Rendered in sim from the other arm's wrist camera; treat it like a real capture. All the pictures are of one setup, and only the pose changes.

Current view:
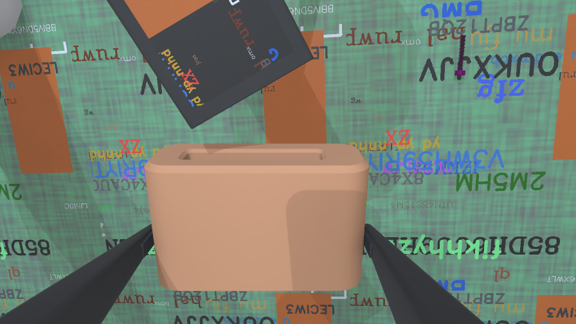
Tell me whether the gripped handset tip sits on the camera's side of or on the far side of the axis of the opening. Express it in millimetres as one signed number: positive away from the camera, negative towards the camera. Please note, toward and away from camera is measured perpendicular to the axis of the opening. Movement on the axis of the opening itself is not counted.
4
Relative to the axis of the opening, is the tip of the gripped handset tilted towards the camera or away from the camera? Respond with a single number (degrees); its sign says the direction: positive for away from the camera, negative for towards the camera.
-3
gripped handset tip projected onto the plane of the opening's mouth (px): (253, 150)
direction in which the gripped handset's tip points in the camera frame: [0.49, 0.83, 0.29]

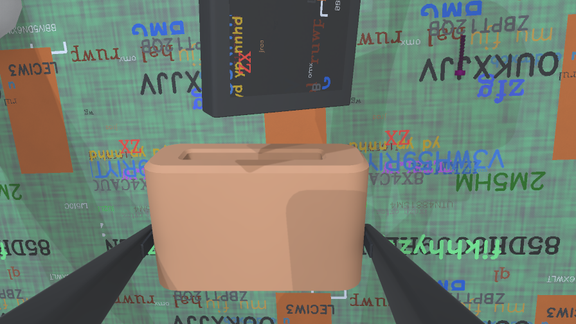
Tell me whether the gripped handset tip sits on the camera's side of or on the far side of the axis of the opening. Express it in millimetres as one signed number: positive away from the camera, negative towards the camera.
-12
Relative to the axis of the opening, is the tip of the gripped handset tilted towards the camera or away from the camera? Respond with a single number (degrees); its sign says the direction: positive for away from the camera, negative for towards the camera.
1
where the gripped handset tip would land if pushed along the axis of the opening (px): (282, 165)
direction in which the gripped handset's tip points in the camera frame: [-0.04, 0.94, 0.35]

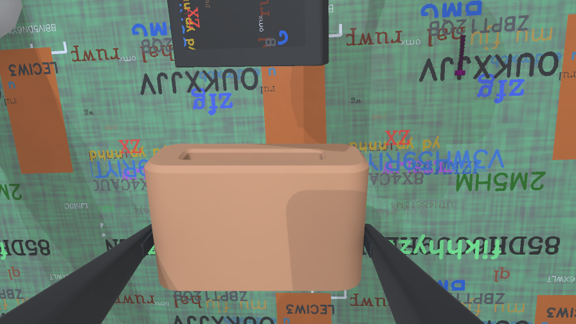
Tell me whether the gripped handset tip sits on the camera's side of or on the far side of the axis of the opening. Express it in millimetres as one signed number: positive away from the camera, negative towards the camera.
-7
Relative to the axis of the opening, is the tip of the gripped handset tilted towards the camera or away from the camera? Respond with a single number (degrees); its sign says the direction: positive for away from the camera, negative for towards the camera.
-1
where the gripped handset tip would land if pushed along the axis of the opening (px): (252, 161)
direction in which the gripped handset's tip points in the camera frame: [0.04, 0.95, 0.31]

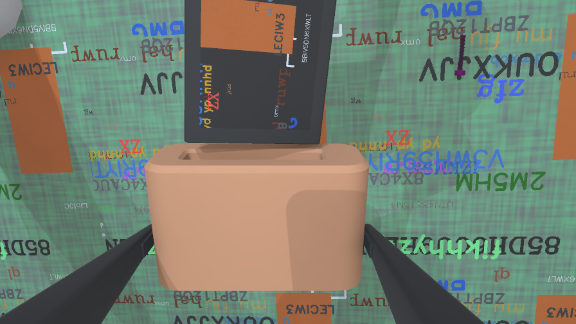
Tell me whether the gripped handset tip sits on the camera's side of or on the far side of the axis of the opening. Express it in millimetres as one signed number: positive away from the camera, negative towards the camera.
3
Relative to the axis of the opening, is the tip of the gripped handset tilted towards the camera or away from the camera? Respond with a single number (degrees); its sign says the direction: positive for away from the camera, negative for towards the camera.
0
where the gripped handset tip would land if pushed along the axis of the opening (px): (253, 151)
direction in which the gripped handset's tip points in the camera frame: [-0.09, 0.95, 0.31]

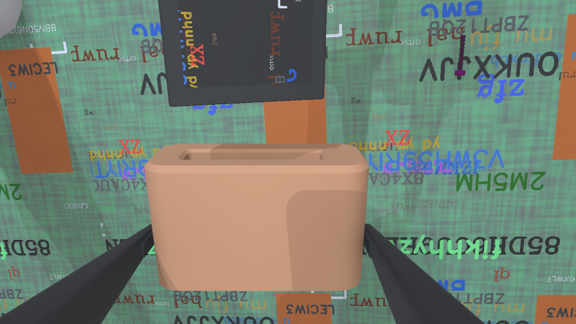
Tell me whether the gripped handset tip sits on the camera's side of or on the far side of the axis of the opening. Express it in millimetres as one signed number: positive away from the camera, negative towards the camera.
-8
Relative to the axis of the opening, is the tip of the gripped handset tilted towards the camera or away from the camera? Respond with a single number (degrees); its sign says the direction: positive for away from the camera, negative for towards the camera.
0
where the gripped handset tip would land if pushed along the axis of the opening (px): (250, 162)
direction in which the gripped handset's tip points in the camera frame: [0.00, 0.94, 0.33]
